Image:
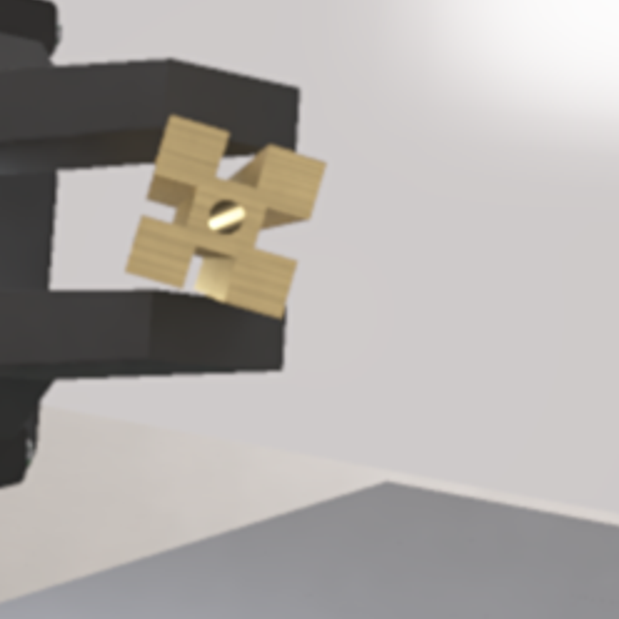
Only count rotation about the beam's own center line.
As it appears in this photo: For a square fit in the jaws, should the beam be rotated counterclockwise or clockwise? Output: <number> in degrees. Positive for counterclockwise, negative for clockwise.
12
